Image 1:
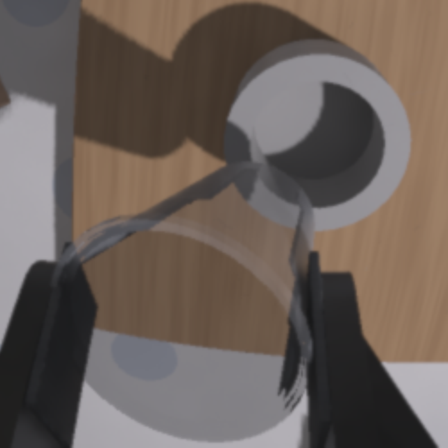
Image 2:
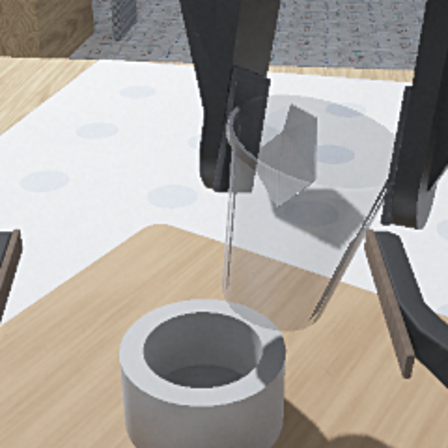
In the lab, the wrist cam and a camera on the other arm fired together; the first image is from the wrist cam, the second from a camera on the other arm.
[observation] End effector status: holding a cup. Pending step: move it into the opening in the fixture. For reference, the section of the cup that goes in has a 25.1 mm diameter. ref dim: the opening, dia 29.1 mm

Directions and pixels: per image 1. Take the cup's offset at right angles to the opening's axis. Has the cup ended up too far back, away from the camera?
Yes
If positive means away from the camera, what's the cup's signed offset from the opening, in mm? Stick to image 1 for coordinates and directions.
+11.1 mm
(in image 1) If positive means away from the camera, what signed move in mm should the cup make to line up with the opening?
-11.1 mm
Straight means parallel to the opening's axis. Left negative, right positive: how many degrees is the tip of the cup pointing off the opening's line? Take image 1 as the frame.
12°
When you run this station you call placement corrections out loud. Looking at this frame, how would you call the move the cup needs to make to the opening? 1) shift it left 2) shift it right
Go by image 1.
2
